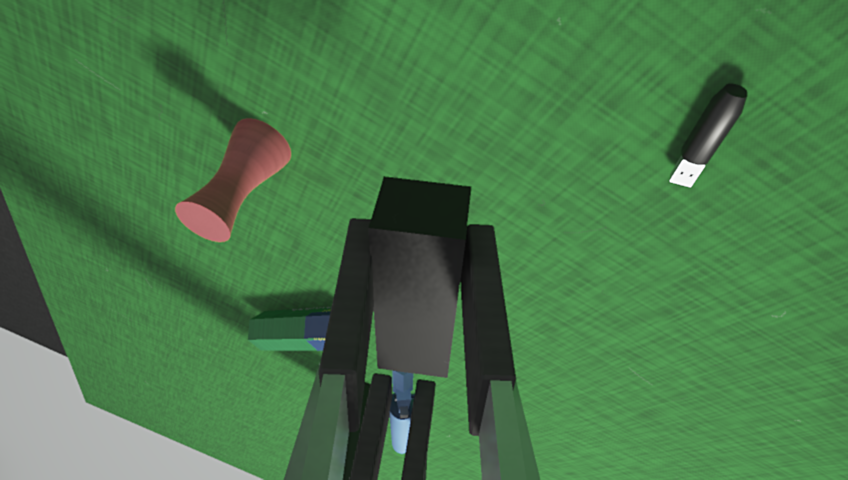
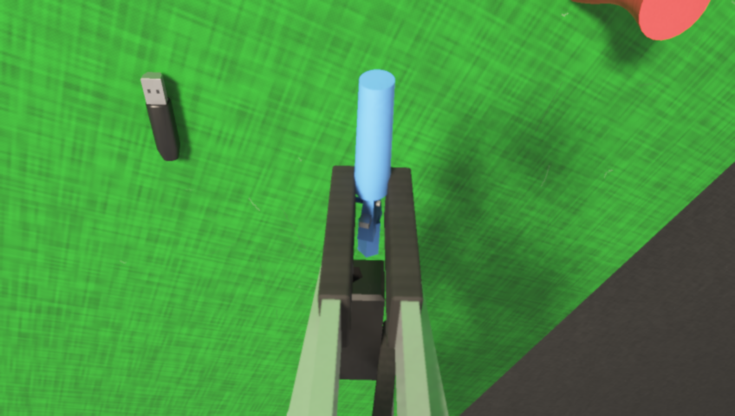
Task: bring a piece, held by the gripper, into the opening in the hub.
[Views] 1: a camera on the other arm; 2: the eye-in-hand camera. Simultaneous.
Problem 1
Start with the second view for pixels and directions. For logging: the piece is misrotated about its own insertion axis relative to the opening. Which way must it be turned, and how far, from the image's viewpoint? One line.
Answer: counterclockwise 14 degrees
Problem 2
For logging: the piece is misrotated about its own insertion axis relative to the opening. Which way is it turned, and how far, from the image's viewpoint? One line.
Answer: clockwise 14 degrees
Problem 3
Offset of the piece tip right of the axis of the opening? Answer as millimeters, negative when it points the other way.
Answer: +4.7
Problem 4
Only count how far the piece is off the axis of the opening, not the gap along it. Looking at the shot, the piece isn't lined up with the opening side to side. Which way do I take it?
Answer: Left
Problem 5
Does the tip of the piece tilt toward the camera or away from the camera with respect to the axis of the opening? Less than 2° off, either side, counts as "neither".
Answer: neither
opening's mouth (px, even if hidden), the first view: (420, 347)
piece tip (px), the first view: (402, 366)
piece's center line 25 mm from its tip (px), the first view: (402, 406)
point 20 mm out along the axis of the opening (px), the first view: (418, 384)
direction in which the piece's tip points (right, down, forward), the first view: [0.05, -0.68, -0.73]
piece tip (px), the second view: (368, 249)
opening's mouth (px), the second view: (352, 274)
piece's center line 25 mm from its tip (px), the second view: (372, 183)
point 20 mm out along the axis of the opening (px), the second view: (352, 228)
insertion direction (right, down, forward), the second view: [-0.04, 0.71, 0.70]
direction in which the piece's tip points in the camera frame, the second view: [-0.04, 0.71, 0.70]
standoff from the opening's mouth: 11.2 mm
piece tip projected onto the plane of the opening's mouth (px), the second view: (367, 273)
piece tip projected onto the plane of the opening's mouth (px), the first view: (402, 344)
